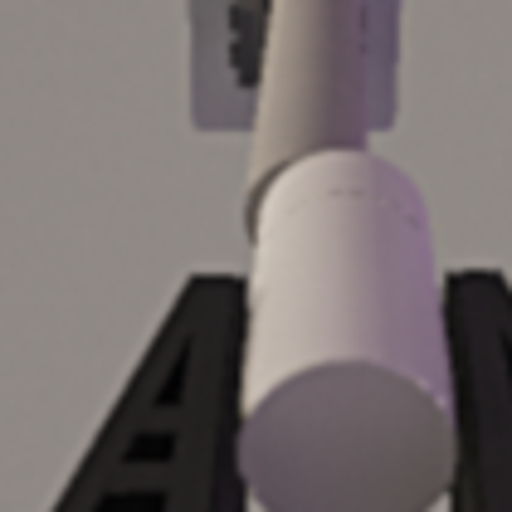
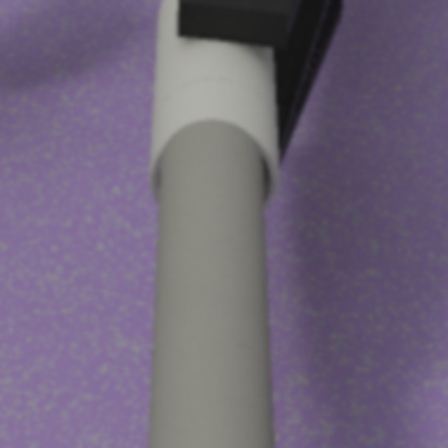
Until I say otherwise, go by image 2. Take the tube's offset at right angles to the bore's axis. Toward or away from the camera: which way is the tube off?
Toward the camera

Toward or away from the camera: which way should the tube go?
Away from the camera
